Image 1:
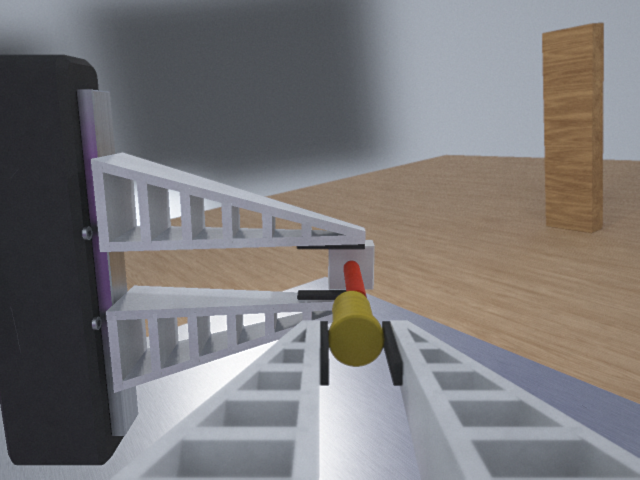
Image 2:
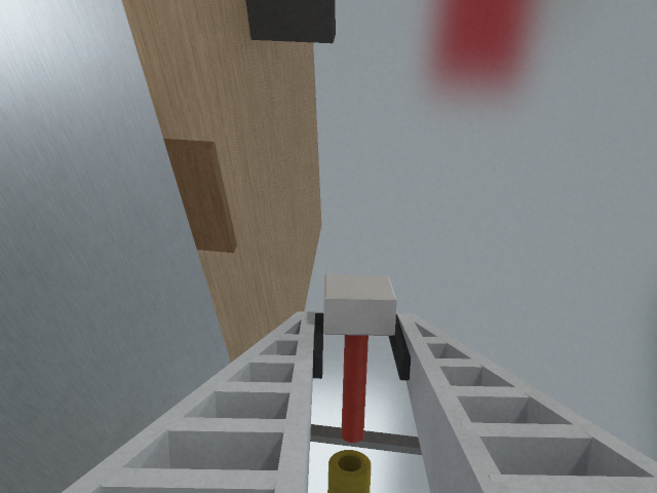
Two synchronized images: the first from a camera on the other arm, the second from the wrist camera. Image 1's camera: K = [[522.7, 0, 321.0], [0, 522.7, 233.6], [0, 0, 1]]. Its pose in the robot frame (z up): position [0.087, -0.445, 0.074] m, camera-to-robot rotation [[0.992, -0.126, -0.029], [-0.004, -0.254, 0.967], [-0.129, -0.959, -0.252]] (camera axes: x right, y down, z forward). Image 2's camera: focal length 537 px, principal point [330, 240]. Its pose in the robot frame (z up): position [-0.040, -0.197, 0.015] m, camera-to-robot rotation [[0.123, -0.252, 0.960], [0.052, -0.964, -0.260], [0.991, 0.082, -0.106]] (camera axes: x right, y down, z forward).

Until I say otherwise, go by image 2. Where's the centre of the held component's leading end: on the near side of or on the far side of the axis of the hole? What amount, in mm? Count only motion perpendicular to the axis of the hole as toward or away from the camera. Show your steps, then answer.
Image 2: tip at [352, 435], hole at [349, 462]
Image 1: tip at [357, 299], hole at [351, 308]
Let g be the gap along the axis, d the offset away from image 2's camera, and s the offset to the right in image 2
s ≈ 0.4 mm
In image 2 it looks 6.9 mm out along the axis: 0.8 g + 0.6 d = 6.9
In image 1 it looks 2.4 mm across the axis (right is positive): 1.0 d + 0.09 s = 2.4
Solving: g = 6.9 mm, d = 2.4 mm
Answer: Far side, 2.4 mm
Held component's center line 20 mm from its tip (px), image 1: [353, 279]
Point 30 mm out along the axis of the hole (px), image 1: [346, 278]
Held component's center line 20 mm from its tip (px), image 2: [355, 370]
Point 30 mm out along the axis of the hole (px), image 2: [353, 364]
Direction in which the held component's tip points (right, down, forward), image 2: [-0.02, 0.97, 0.26]
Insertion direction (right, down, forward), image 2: [-0.02, 0.97, 0.26]
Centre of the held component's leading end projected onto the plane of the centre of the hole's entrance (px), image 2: [351, 457]
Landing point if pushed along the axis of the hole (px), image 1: [358, 307]
